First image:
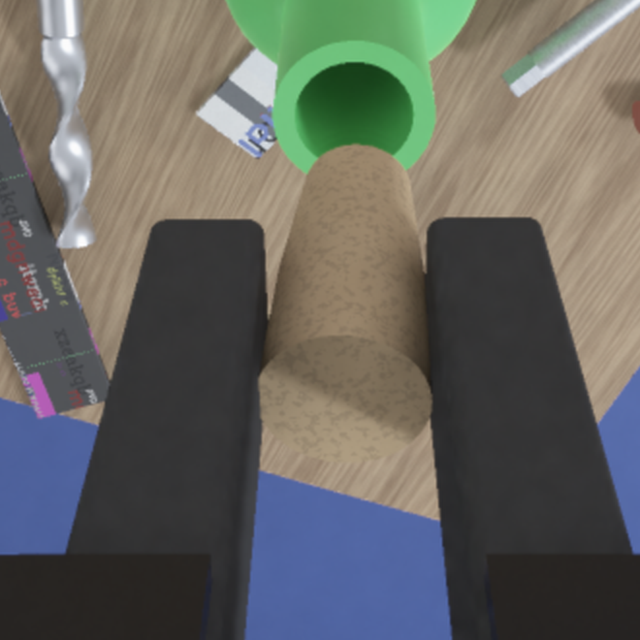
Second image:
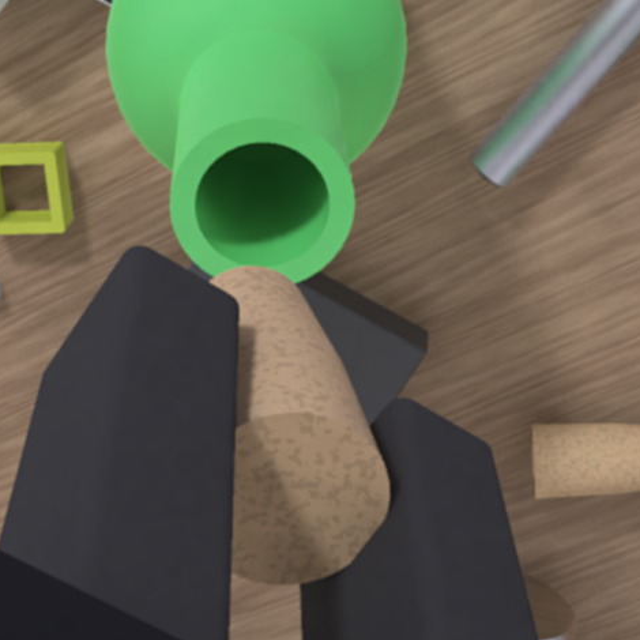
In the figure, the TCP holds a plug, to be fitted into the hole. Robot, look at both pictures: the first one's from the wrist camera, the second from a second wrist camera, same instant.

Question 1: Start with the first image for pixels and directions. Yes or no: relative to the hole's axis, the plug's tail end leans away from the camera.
yes
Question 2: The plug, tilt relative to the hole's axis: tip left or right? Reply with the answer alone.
right
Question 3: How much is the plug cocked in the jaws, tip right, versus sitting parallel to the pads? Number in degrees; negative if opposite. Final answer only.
+3
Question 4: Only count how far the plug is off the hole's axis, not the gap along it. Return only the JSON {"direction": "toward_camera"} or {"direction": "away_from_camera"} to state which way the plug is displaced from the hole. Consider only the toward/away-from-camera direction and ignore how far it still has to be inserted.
{"direction": "toward_camera"}
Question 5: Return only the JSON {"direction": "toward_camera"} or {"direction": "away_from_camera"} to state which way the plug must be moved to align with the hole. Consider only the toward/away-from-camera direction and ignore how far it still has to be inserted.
{"direction": "away_from_camera"}
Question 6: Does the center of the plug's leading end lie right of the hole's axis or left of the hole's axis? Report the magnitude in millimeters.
0.3 mm right
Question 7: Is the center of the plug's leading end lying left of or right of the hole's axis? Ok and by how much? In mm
0.3 mm right
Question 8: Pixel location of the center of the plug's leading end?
[357, 189]
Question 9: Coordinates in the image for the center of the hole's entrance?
[354, 116]
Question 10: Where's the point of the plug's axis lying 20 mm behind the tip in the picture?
[351, 281]
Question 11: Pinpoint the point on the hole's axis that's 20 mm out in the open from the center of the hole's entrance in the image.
[355, 178]
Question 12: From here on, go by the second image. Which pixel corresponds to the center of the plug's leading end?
[248, 320]
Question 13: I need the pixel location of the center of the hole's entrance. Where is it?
[262, 206]
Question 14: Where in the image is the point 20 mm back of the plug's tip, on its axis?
[266, 397]
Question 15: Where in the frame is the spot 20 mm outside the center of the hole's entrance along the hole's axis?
[264, 267]
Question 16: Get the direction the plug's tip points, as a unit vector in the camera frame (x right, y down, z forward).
[-0.09, -0.45, 0.89]
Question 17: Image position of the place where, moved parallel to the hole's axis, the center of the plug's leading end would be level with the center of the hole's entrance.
[247, 224]
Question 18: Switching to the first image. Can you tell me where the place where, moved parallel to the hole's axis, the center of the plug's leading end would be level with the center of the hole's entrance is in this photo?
[355, 96]
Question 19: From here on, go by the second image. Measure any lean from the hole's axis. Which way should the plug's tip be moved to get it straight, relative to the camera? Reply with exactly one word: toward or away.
toward
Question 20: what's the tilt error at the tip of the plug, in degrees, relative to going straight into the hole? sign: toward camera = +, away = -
-2°
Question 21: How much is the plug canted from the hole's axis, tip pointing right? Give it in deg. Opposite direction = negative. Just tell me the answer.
-5
